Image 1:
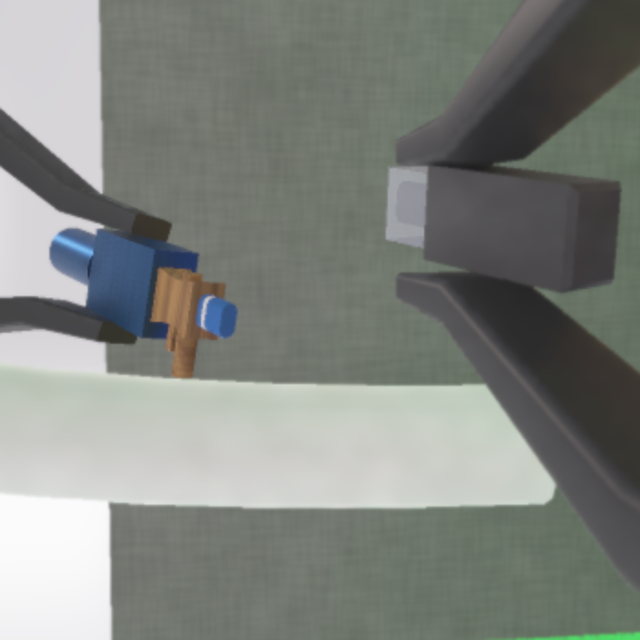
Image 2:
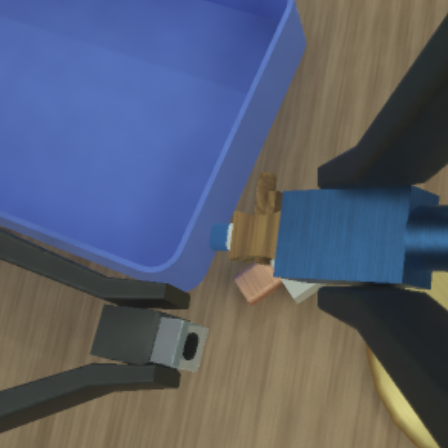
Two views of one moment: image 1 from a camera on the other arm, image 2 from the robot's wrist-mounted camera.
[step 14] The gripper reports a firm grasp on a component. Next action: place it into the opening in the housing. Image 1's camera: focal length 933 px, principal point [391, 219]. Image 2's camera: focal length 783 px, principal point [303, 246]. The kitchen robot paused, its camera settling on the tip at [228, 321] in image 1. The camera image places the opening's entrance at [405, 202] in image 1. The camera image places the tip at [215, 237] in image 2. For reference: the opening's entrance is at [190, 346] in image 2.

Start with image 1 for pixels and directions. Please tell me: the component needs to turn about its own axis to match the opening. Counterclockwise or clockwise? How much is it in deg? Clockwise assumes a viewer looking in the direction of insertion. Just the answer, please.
Clockwise, 9°
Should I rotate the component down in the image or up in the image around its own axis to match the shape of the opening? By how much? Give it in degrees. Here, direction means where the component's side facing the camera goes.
Down, 9°
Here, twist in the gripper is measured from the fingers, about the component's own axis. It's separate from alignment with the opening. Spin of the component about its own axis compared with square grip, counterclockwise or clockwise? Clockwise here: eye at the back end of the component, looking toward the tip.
Clockwise
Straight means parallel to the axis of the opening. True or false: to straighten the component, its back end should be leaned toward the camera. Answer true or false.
true
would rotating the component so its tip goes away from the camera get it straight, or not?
yes
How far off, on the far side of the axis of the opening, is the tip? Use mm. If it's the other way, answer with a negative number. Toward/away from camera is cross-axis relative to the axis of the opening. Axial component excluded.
-11.3
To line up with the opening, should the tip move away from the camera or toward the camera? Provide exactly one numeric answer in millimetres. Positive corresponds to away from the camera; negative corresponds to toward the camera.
11.3
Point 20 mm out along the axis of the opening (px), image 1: [334, 189]
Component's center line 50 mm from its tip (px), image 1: [123, 274]
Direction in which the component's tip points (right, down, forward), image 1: [0.61, 0.13, -0.78]
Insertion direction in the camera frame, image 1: [0.67, 0.14, -0.73]
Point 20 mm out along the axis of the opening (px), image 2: [238, 354]
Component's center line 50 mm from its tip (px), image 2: [390, 238]
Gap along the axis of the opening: 24.9 mm
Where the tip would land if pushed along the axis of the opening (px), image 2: [155, 237]
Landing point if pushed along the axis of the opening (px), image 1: [310, 354]
